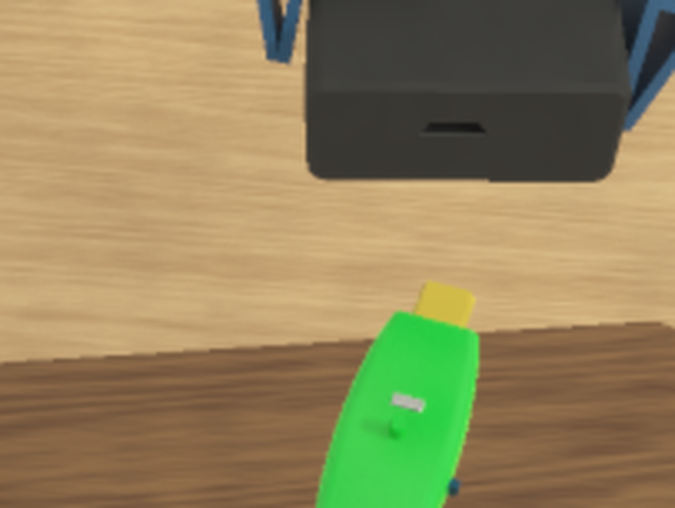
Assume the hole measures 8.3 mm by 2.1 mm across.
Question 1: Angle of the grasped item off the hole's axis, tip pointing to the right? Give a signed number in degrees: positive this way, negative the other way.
17
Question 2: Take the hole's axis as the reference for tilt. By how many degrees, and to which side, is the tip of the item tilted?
17° to the right
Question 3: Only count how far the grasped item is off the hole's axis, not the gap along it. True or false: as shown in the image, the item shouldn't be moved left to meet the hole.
True
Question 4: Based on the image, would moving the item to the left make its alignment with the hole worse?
Yes
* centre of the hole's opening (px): (454, 129)
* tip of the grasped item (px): (449, 288)
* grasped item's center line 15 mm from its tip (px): (415, 388)
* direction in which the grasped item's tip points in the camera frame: [0.30, -0.81, 0.50]
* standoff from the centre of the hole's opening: 25.0 mm
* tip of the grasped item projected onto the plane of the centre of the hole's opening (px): (443, 134)
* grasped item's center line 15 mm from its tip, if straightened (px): (453, 393)
